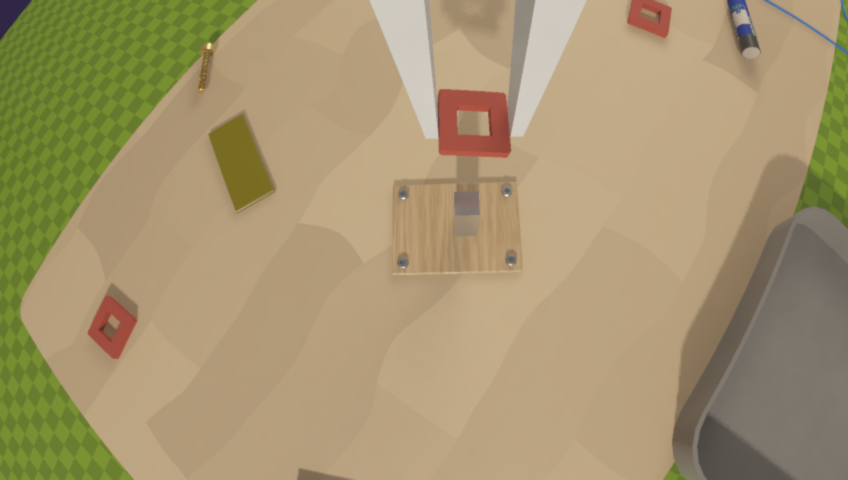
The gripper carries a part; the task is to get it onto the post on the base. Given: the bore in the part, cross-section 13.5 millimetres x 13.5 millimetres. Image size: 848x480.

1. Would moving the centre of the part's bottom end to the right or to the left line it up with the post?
Left
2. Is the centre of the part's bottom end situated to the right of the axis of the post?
Yes
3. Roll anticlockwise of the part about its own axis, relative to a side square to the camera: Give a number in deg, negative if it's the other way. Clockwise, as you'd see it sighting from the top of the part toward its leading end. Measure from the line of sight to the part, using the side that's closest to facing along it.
20
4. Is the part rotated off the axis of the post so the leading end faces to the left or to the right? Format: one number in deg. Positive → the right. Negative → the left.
-9
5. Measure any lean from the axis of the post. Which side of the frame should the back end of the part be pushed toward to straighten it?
Left
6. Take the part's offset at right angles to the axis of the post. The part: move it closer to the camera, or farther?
Closer
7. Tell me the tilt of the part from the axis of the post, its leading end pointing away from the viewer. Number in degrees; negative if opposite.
0
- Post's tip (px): (466, 203)
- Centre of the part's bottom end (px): (472, 125)
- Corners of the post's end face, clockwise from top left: (453, 191), (478, 191), (480, 214), (454, 215)
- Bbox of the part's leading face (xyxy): [437, 94, 508, 158]
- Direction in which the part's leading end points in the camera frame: [-0.08, 0.26, 0.96]
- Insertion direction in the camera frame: [0.07, 0.27, 0.96]
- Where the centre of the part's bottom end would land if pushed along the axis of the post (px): (471, 152)
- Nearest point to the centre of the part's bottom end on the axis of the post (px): (467, 181)
